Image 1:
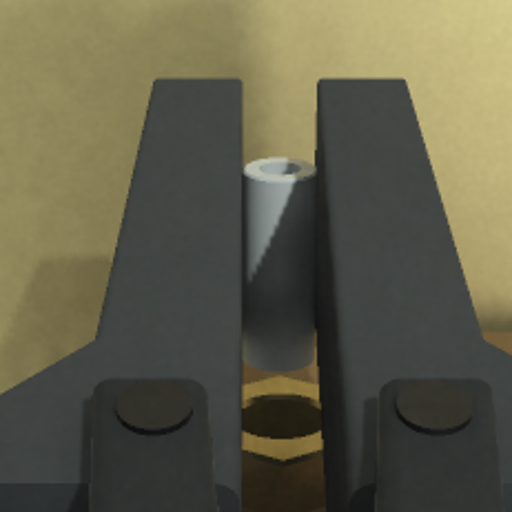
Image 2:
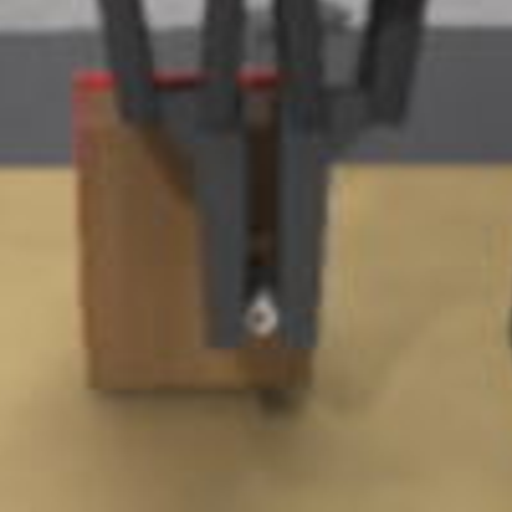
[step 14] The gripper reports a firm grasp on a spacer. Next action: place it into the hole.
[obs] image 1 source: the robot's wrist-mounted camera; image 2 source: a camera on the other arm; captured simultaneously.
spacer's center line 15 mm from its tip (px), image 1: (279, 199)
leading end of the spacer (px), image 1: (278, 356)
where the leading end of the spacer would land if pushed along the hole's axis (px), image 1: (278, 419)
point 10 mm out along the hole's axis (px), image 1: (281, 315)
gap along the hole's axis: 6.4 mm
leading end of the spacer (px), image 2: (255, 281)
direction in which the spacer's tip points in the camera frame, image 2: [0.01, -0.44, 0.90]
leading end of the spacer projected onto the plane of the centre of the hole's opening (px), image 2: (253, 269)
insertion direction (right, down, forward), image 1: [0.01, 0.94, 0.35]
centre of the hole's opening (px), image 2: (252, 272)
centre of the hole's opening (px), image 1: (281, 415)
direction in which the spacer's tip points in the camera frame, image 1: [0.00, 0.94, 0.35]
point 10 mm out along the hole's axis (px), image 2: (255, 292)
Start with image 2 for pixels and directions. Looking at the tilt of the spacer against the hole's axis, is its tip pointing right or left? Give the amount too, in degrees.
0 degrees
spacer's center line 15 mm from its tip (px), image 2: (259, 313)
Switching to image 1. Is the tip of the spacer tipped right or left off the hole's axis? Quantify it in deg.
0 degrees
